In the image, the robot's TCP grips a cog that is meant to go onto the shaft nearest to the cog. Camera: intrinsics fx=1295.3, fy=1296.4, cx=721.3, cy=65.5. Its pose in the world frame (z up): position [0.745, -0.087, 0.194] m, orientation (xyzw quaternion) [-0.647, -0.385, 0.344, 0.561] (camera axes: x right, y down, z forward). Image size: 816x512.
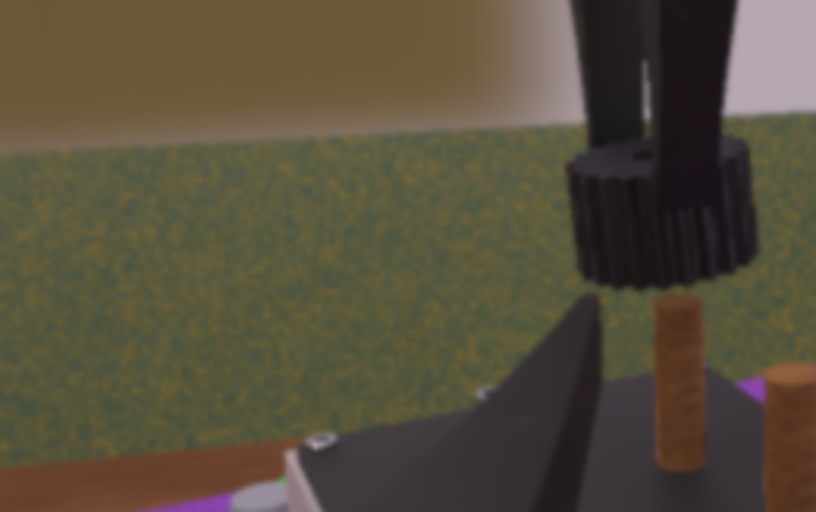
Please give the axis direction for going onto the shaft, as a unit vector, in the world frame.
[0.00, 0.00, -1.00]
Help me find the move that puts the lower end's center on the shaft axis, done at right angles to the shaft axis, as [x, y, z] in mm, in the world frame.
[2.7, 0.6, 0.0]
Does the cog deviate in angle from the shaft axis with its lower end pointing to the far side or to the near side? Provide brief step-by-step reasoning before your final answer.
If it were straight, the cog would be seen about 74° from end-on
It's seen about 72° from end-on
Its rear end leans 74 - 72 = 2° to the near side, so its lower end points to the far side
Final answer: far side
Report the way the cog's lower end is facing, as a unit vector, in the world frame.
[0.02, 0.10, -0.99]
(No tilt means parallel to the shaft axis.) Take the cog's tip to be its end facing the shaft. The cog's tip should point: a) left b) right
a
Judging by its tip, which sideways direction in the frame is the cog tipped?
Right
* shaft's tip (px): [678, 302]
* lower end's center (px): [669, 259]
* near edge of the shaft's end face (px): [678, 310]
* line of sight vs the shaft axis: 72°
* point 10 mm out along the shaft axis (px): [677, 257]
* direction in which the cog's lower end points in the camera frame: [0.11, 0.98, 0.17]
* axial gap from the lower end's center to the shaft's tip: 8.9 mm
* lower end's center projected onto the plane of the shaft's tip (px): [670, 299]
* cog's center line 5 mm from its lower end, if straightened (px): [669, 237]
